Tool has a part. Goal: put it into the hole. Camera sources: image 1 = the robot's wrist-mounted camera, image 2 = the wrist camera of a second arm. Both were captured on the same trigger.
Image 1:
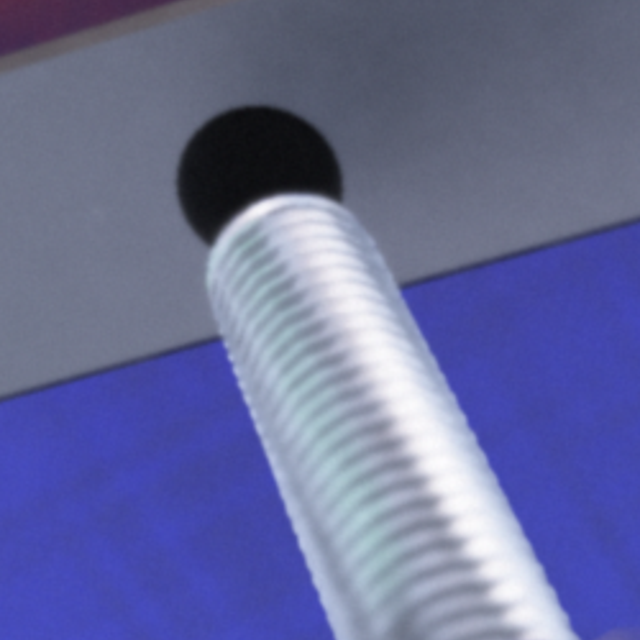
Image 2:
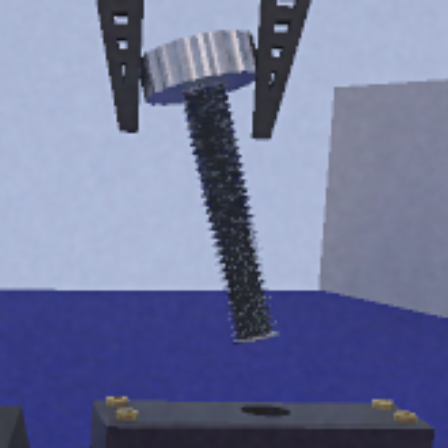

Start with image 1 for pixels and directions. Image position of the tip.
x=289, y=269
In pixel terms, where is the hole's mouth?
x=259, y=186
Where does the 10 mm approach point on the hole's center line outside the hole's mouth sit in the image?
x=248, y=235
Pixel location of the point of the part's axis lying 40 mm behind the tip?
x=438, y=604
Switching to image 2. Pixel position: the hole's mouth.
x=265, y=410
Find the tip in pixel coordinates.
x=256, y=340
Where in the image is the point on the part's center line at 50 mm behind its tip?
x=213, y=139
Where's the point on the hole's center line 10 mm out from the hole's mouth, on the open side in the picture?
x=268, y=371
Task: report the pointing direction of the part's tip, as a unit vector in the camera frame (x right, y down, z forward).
[0.21, 0.98, 0.06]
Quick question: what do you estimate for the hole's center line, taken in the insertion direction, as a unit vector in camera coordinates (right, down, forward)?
[-0.05, 0.98, 0.19]
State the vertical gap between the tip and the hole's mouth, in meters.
0.0176 m
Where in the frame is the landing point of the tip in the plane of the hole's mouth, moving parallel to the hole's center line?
x=251, y=410
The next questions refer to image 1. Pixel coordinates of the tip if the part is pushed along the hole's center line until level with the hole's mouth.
x=306, y=179
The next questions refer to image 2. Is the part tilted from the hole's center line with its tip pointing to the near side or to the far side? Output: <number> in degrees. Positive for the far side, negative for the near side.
-6
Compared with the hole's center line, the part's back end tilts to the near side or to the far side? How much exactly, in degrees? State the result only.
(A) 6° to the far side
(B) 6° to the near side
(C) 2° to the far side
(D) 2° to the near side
A
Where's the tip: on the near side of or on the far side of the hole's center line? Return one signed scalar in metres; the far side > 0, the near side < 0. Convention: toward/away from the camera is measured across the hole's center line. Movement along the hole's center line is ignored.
-0.0005
